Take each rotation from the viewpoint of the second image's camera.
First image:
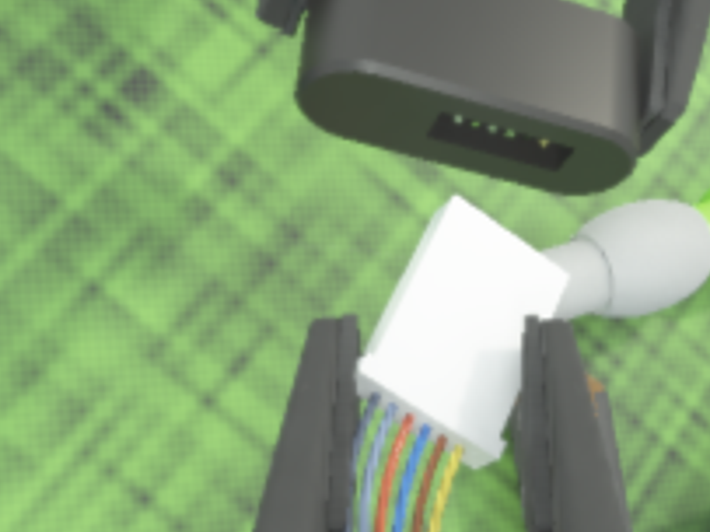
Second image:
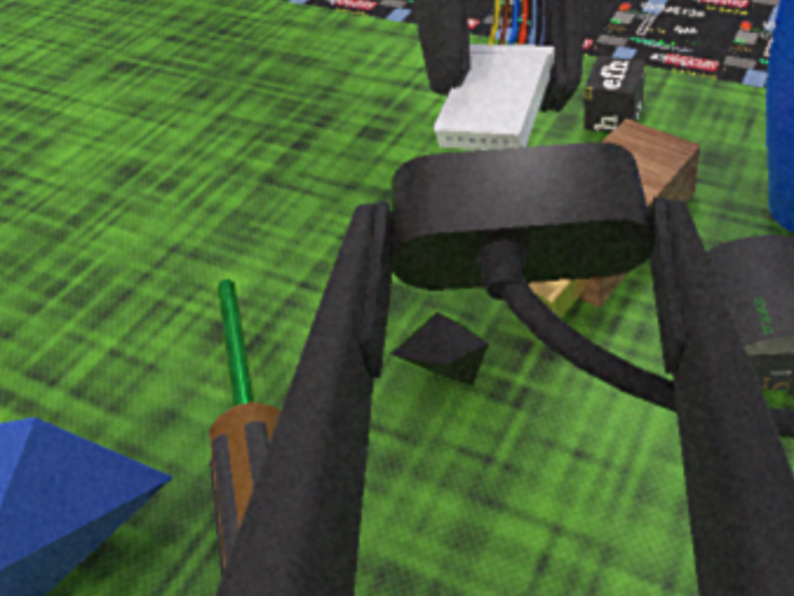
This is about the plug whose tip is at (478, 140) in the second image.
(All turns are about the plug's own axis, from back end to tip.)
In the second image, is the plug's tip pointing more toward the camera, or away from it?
toward
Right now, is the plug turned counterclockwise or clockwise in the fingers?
counterclockwise
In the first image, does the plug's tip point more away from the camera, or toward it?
away
